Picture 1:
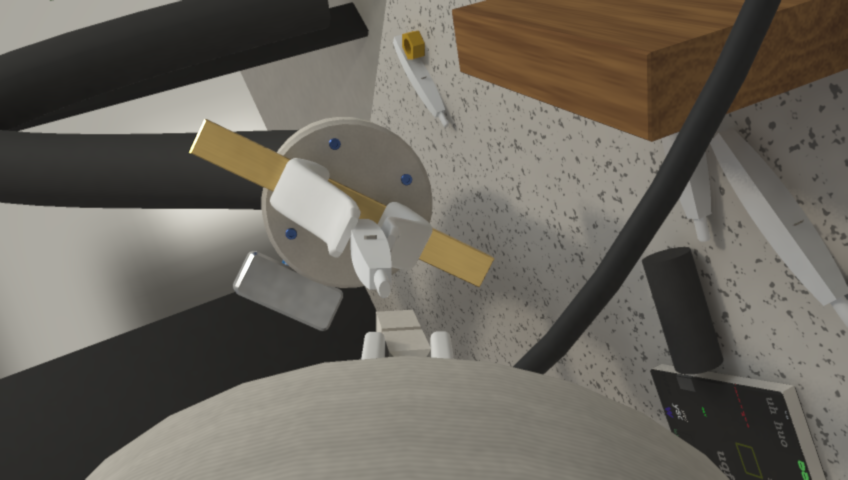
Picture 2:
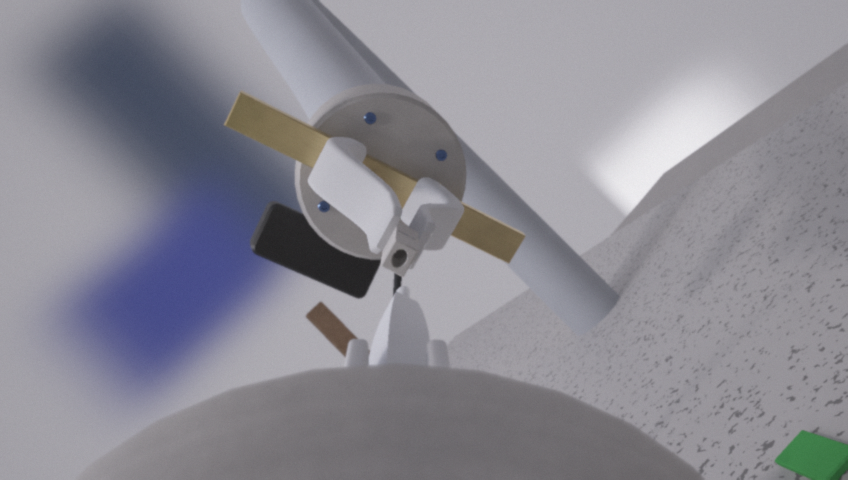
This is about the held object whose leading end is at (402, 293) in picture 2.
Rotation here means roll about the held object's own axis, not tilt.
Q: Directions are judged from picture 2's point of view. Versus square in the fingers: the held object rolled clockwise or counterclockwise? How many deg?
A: 27 deg clockwise

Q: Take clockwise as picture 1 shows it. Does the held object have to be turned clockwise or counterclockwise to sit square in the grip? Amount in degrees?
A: 27 deg clockwise

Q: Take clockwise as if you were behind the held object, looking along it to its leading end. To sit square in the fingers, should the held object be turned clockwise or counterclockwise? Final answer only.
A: Counterclockwise

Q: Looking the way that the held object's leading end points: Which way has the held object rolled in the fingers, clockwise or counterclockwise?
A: Clockwise
